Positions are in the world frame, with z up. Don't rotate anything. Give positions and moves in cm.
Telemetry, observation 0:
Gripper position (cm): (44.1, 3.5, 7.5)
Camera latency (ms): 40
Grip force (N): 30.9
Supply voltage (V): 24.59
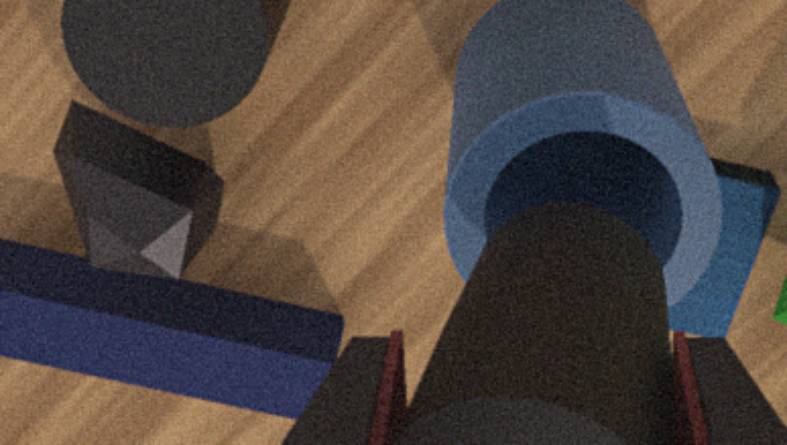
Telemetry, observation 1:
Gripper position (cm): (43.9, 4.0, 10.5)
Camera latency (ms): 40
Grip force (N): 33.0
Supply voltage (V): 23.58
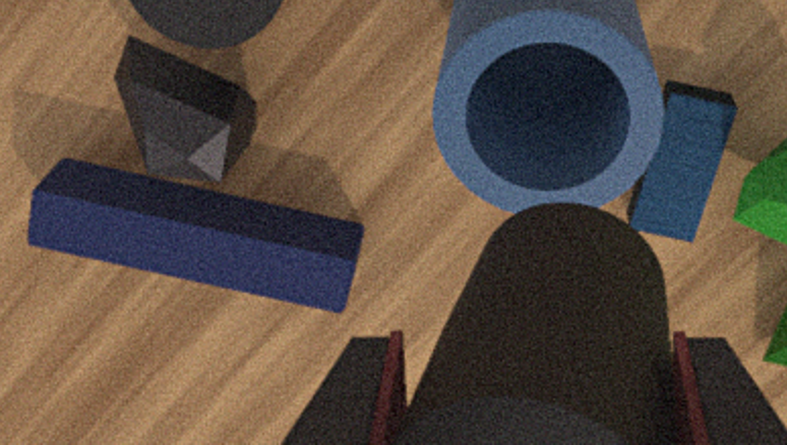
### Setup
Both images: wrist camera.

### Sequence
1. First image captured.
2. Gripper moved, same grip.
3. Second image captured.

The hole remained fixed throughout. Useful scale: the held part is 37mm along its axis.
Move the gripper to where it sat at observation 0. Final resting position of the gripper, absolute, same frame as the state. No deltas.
(44.1, 3.5, 7.5)
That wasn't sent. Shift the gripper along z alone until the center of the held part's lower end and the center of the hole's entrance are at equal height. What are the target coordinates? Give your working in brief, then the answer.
Now at (43.9, 4.0, 10.5)
Move by (0.0, 0.0, -4.0)
x: 43.9 + 0.0 = 43.9
y: 4.0 + 0.0 = 4.0
z: 10.5 - 4.0 = 6.5
Answer: (43.9, 4.0, 6.5)
